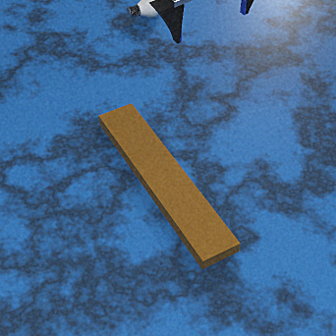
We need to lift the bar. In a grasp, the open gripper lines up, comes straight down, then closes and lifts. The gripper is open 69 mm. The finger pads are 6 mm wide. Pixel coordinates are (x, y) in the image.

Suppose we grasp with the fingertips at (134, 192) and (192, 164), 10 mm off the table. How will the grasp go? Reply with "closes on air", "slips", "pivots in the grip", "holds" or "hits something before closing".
holds
